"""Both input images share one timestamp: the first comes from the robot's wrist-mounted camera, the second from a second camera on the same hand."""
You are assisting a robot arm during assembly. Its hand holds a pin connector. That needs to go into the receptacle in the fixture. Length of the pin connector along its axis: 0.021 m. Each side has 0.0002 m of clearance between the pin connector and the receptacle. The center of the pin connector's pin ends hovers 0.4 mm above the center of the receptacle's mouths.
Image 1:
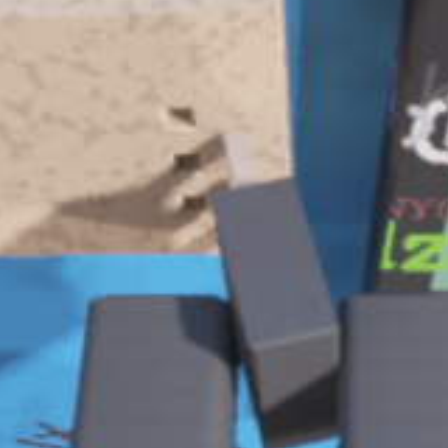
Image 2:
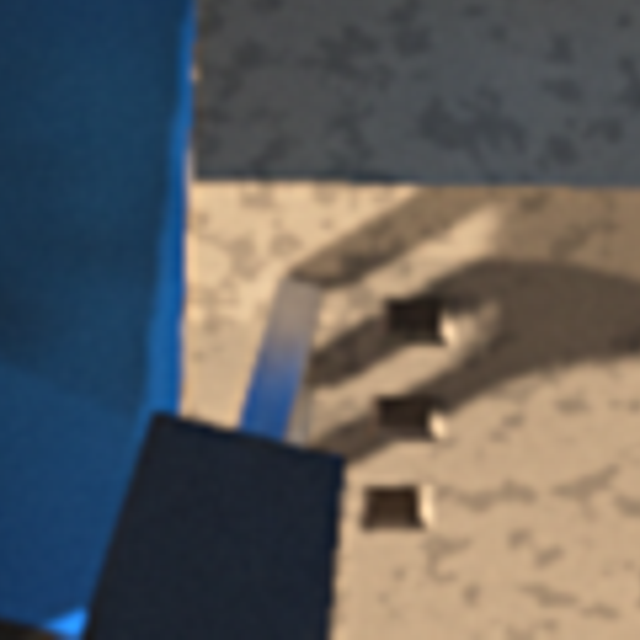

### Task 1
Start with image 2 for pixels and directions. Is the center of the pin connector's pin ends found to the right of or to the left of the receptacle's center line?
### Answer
Left
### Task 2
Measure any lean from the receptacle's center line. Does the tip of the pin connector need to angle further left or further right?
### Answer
Further left
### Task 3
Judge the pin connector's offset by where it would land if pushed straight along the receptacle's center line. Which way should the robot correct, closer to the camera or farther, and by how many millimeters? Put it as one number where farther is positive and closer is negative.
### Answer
+2 mm
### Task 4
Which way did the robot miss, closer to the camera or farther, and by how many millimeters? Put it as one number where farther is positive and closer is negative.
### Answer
-2 mm
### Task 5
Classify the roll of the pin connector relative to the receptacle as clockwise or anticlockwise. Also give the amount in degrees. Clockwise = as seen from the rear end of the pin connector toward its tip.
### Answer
0.0 degrees
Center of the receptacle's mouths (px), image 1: x=186, y=165
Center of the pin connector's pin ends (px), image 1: x=239, y=182
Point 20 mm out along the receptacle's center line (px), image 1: x=168, y=381
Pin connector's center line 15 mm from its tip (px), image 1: x=280, y=333
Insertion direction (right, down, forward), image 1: [0.04, -0.90, 0.43]
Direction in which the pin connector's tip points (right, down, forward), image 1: [-0.21, -0.87, 0.44]
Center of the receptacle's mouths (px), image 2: x=406, y=417
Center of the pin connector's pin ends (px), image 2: x=293, y=394
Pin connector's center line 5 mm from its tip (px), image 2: x=258, y=527
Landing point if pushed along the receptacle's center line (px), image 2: x=293, y=385
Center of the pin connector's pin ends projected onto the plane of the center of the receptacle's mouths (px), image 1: x=239, y=179
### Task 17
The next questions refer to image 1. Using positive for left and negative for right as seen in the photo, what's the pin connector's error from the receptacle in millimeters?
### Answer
-4 mm
